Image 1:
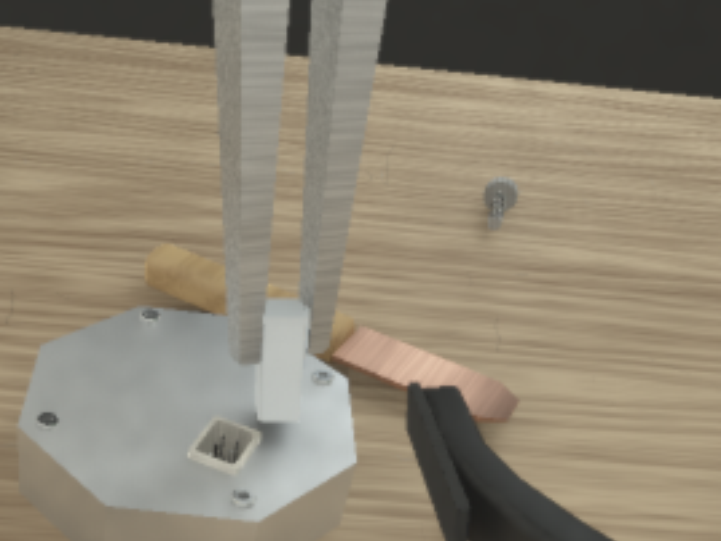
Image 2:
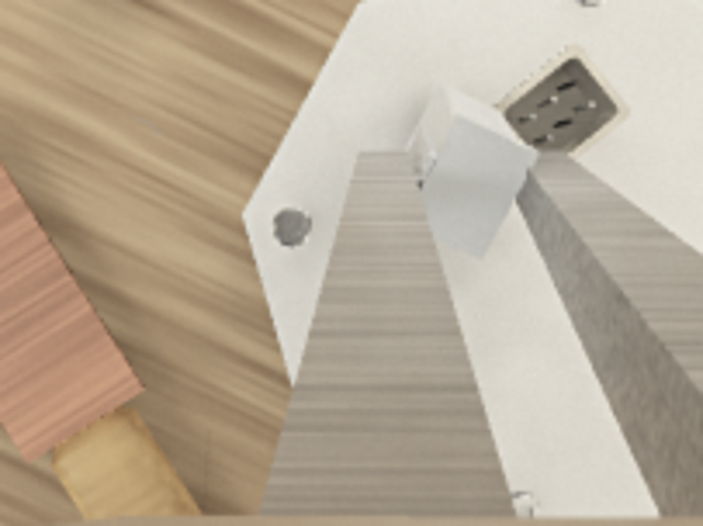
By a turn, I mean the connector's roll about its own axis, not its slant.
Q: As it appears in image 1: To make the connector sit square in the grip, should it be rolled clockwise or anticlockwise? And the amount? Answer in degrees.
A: 25.5° anticlockwise

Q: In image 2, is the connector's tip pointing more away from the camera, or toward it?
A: Away
